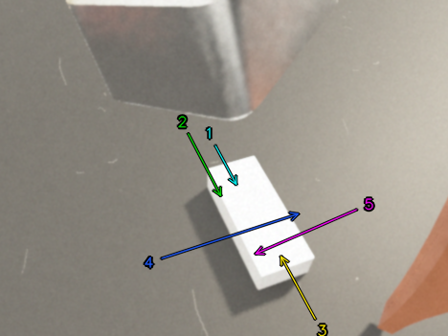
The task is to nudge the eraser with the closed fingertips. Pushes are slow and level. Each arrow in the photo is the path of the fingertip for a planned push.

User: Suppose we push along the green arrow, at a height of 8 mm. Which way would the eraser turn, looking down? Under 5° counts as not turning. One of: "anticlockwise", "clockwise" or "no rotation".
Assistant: anticlockwise
